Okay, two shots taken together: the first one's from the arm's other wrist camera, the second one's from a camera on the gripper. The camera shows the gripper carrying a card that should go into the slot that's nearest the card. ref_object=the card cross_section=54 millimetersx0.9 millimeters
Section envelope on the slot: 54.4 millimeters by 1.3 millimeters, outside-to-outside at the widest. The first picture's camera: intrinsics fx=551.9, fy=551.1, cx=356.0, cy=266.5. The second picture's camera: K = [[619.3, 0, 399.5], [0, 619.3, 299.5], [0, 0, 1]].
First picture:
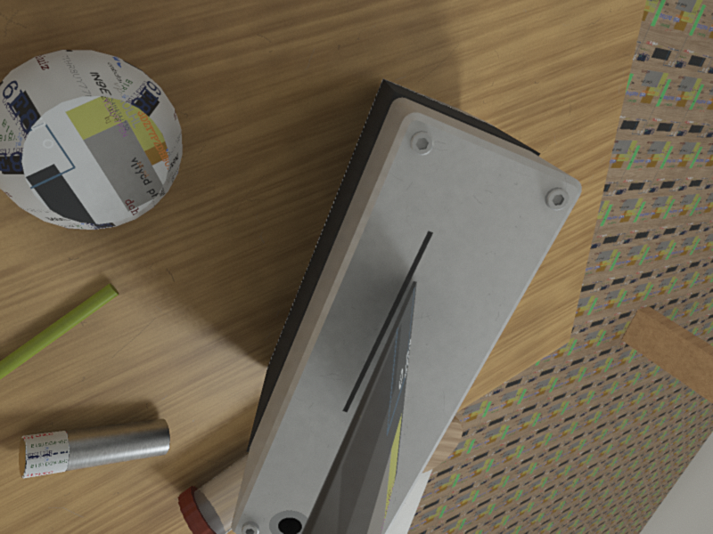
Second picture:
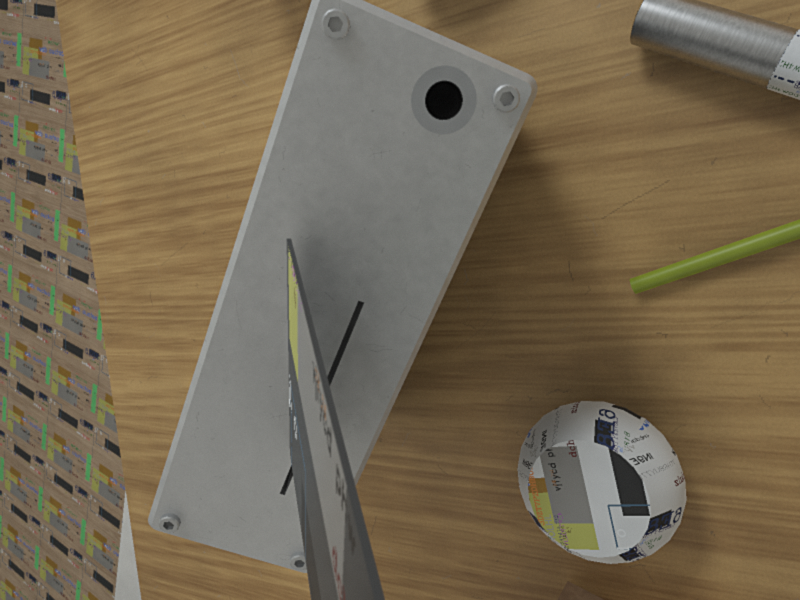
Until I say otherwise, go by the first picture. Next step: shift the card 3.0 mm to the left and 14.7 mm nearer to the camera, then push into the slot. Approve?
No. Tilt the card's tail end 13 deg to the right and 9 deg further from the camera, pivoting on its leading end. Roll it 19 deg clockwise, as seen from its tail end. Then make that move, and guide it straight in.
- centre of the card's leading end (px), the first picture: (404, 381)
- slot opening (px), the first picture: (384, 327)
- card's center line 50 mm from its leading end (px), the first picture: (362, 517)
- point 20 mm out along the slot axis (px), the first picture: (390, 372)
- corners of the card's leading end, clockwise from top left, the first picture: (412, 286), (416, 286), (397, 467), (394, 467)
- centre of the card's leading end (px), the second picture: (290, 355)
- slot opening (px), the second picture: (319, 404)
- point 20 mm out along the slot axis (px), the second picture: (308, 458)
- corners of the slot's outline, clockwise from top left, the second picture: (356, 304), (362, 306), (286, 492), (280, 490)
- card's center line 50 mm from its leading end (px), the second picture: (324, 541)
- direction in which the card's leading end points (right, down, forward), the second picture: [-0.25, -0.47, 0.85]
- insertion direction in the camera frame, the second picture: [-0.01, -0.38, 0.93]
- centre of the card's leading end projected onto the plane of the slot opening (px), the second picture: (292, 349)
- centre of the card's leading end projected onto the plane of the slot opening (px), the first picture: (403, 375)
